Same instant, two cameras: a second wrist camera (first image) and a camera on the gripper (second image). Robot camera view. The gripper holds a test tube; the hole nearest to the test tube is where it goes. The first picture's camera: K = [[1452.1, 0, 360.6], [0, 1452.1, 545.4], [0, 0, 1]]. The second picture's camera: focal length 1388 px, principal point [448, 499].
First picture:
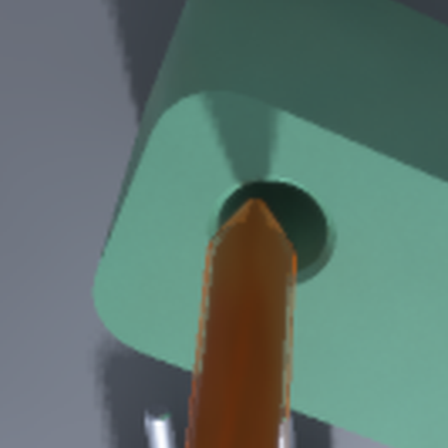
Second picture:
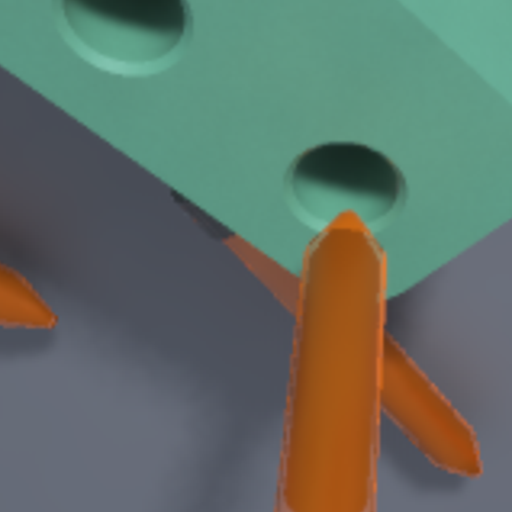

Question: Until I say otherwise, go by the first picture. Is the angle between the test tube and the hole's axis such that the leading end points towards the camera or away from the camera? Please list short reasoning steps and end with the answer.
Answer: Leading end at [255, 207]
30 mm back along its center line: [240, 395]
If it were straight, that would be at [228, 370]
The difference has a component of 23.9 px away from the camera
At about 7.9 px/mm, that's 23.9 / 7.9 = 3.0 mm
Its tail end leans asin(3.0 / 30) = 6° that way, so its leading end points towards the camera
Answer: Towards
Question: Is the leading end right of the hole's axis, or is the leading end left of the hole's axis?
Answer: Left
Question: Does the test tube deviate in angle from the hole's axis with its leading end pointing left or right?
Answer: Left
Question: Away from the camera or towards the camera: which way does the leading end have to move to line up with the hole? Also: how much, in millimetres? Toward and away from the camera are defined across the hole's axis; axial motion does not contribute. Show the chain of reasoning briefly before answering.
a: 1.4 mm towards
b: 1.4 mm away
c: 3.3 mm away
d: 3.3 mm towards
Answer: The first picture: leading end at [255, 207], hole at [271, 234]
The second picture: leading end at [348, 218], hole at [345, 191]
Let g be the gap along the axis, d the offset away from the first picture's camera, and s the offset to the right in the first picture
s ≈ -2.3 mm
In the first picture it looks -2.6 mm out along the axis: 0.54 g + 0.84 d + 0.01 s = -2.6
In the second picture it looks 3.2 mm out along the axis: 0.66 g - 0.68 d - 0.33 s = 3.2
Solving: g = 0.3 mm, d = -3.3 mm
Answer: c
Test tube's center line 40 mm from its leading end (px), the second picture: [329, 450]
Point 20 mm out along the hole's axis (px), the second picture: [335, 311]
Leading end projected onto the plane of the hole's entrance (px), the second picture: [348, 216]
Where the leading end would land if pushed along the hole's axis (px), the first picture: [255, 205]
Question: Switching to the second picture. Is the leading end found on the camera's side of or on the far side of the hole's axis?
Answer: Far side
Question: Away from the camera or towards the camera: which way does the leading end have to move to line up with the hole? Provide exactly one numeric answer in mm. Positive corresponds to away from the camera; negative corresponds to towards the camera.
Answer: -4.0
